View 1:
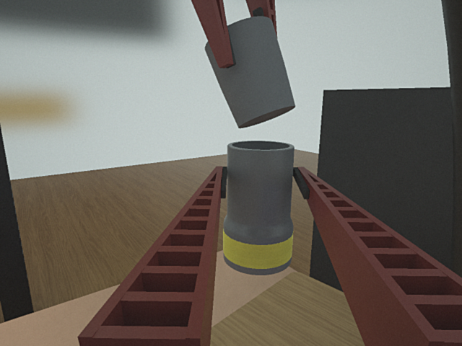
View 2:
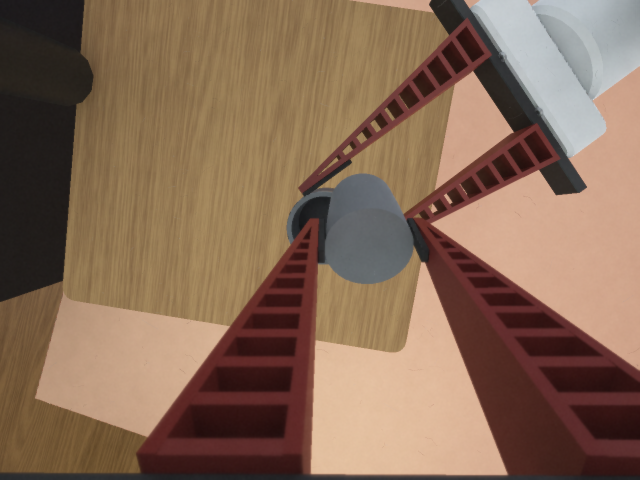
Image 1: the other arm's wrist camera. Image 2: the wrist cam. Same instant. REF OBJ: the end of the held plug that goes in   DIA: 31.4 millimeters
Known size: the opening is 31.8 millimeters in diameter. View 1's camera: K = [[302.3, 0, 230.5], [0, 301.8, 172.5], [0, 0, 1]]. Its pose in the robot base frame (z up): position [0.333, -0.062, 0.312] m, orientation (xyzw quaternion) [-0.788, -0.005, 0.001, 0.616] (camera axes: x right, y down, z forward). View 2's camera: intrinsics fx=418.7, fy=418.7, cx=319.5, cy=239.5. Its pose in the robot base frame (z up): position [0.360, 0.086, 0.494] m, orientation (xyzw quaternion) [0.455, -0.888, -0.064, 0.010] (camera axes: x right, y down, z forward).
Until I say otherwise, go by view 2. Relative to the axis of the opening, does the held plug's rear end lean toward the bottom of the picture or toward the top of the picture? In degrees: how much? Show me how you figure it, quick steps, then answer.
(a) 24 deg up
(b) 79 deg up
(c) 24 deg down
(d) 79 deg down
Leading end at [361, 202]
30 mm back along its center line: [366, 235]
If it were straight, that would be at [365, 205]
The difference has a component of 31.2 px toward the bottom of the picture
At about 2.58 px/mm, that's 31.2 / 2.58 = 12.1 mm
Its rear end leans asin(12.1 / 30) = 24° that way, so its leading end points toward the top of the picture
=> c
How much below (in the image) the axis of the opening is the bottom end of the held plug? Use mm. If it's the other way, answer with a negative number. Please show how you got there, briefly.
Leading end at [361, 202], opening at [323, 228]
Gap along the axis ≈ 16.3 mm
Pushed straight in, it lands at [359, 201]
Its miss has a component of 27.1 px toward the top of the picture
Scale that way ≈ 2.02 px/mm
Offset = 27.1 / 2.02 = 13.4 mm
=> -13.4
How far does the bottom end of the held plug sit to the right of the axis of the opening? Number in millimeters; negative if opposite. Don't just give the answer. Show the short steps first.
Leading end at [361, 202], opening at [323, 228]
Gap along the axis ≈ 16.3 mm
Pushed straight in, it lands at [359, 201]
Its miss has a component of 36.1 px to the right
Scale that way ≈ 2.02 px/mm
Offset = 36.1 / 2.02 = 17.9 mm
=> 17.9
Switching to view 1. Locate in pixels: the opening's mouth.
[260, 145]
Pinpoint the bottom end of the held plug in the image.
[266, 117]
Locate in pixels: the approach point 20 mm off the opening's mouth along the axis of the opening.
[261, 107]
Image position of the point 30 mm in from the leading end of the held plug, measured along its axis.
[245, 56]
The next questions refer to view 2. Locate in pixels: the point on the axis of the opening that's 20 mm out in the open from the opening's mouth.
[321, 232]
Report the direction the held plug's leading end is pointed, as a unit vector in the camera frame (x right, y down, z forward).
[0.01, -0.51, 0.86]
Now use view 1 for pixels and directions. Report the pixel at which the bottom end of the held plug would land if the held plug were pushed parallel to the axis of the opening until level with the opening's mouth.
[265, 152]
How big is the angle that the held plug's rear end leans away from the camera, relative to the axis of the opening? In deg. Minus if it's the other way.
11
